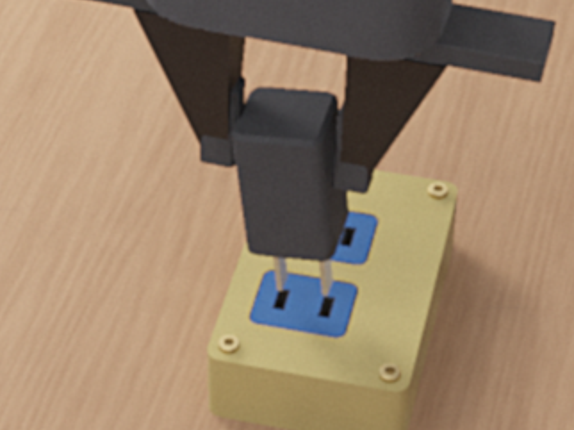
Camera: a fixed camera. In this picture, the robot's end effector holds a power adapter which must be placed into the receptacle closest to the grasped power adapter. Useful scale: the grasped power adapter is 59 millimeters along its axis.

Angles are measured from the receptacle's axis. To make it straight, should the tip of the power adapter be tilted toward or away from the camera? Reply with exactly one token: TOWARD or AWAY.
AWAY
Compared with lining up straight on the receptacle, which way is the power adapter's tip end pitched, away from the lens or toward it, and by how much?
Toward the lens, 3°
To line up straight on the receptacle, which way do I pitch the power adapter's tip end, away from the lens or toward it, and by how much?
Away from the lens, 3°
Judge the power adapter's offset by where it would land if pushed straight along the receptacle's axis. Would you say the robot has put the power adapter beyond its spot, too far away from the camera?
No
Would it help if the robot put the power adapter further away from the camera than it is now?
Yes
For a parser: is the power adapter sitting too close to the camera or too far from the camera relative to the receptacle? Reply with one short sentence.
It is too close to the camera.
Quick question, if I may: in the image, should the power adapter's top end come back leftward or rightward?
It should come back 6° rightward.
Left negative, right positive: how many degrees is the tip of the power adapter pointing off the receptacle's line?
6°
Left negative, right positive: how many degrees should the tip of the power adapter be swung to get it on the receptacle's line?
-6°
